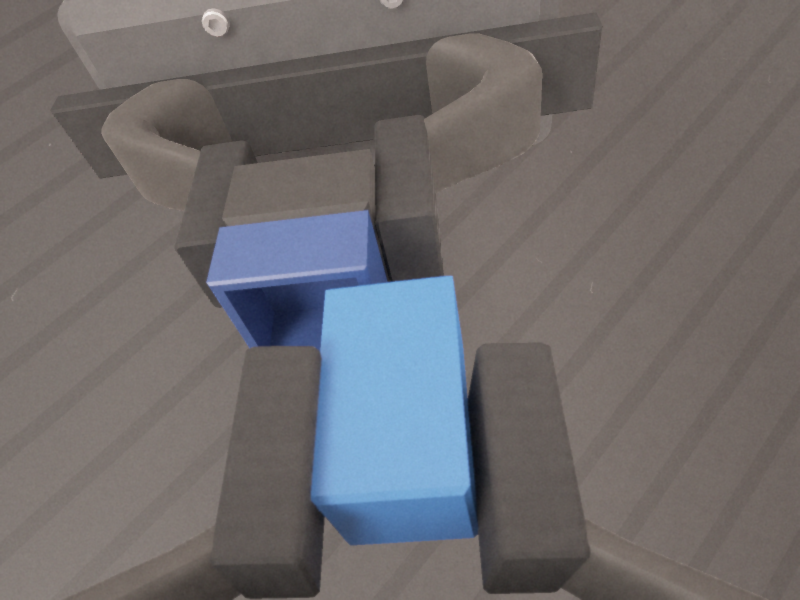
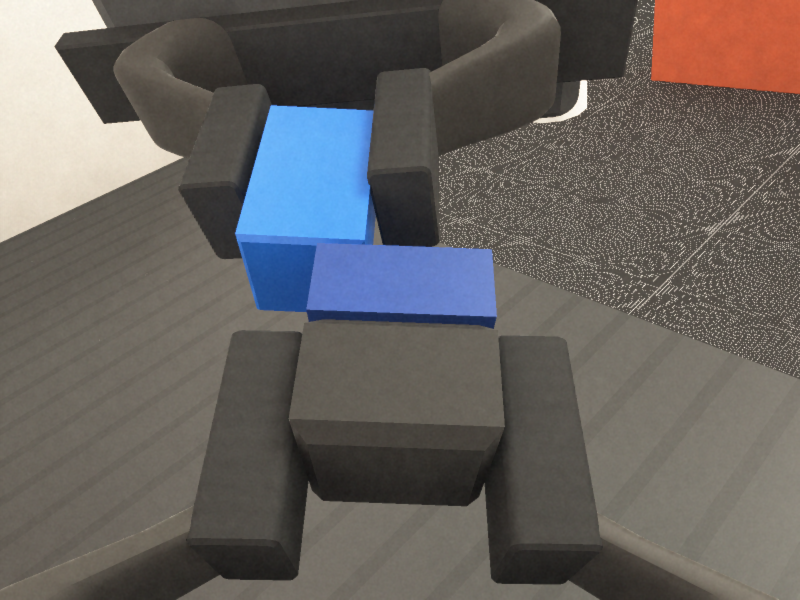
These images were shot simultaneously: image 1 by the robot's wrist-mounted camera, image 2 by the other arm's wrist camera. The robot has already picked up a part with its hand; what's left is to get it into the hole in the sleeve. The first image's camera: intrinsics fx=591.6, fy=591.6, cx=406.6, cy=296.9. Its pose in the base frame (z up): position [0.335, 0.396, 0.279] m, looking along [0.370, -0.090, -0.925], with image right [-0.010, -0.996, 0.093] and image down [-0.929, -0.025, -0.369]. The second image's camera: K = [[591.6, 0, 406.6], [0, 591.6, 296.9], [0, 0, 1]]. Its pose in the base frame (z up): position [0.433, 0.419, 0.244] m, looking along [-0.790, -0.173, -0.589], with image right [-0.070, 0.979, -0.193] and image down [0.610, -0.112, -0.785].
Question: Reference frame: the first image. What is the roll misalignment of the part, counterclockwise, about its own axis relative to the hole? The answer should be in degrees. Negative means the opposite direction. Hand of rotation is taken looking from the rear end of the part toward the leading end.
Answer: 1

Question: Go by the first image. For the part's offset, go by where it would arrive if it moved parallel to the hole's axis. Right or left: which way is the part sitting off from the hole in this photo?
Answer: right

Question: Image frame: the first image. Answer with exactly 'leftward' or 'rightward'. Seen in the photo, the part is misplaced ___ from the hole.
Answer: rightward

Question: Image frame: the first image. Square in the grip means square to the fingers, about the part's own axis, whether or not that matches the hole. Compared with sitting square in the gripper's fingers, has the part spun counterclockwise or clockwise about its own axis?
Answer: counterclockwise

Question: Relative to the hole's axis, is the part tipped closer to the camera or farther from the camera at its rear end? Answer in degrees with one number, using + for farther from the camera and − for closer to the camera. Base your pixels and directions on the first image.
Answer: 0

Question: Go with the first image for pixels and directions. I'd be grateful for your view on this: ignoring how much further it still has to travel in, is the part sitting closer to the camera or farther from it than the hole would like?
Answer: closer

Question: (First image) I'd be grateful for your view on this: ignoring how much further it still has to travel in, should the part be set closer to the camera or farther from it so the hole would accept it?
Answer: farther
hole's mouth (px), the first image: [307, 323]
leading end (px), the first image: [398, 315]
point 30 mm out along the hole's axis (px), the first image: [286, 526]
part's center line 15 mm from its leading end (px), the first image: [399, 408]
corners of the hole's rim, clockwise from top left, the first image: [223, 291], [356, 277], [380, 350], [267, 361]
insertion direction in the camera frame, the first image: [-0.02, -0.79, 0.61]
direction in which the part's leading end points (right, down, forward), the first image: [-0.02, -0.79, 0.61]
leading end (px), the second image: [305, 281]
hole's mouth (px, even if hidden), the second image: [403, 295]
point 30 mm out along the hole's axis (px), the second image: [409, 158]
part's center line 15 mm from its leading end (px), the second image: [318, 207]
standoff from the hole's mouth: 1.2 mm
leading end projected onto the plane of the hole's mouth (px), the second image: [304, 287]
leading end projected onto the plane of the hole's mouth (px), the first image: [398, 309]
